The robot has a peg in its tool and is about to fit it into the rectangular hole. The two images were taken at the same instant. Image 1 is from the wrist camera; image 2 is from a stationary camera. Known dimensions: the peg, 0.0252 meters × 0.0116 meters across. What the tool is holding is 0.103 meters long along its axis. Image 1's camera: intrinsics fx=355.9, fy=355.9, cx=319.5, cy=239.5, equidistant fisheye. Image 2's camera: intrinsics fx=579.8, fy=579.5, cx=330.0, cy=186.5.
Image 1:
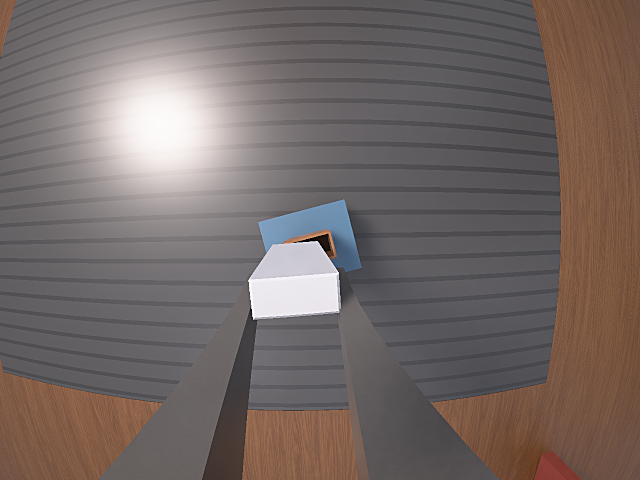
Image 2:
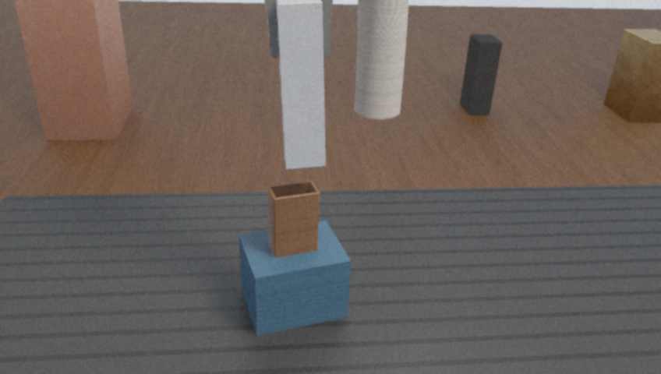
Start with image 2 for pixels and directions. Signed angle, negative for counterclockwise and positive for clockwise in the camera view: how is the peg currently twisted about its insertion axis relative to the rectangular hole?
10°
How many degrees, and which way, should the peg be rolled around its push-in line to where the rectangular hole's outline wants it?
10° counterclockwise.
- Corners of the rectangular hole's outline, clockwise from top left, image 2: (270,187), (310,181), (316,191), (275,197)
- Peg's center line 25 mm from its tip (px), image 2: (303,128)
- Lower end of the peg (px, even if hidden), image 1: (295,253)
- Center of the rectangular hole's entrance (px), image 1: (309,250)
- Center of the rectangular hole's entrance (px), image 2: (293,189)
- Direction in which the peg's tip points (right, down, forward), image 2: [0.01, 0.88, 0.47]
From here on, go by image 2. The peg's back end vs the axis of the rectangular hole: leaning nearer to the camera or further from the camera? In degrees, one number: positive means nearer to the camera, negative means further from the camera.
-1
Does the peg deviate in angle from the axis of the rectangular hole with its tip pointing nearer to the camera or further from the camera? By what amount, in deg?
Nearer, 1°
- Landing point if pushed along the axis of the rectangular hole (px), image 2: (304,189)
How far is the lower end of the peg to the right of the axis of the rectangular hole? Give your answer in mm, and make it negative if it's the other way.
7.4
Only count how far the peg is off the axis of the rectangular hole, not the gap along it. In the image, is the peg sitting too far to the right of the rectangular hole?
Yes
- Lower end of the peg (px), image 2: (305,164)
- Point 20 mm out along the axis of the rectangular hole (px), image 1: (308,253)
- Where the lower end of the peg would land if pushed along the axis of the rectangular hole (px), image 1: (297,250)
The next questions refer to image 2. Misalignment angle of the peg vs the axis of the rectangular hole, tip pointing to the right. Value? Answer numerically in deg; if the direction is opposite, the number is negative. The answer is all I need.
3
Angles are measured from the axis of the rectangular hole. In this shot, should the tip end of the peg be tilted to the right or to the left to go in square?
It should be tilted to the left.
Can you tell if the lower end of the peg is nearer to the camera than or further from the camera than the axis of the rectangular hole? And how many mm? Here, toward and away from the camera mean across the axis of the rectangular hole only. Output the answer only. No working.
Further, 0.2 mm
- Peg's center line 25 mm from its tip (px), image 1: (295,259)
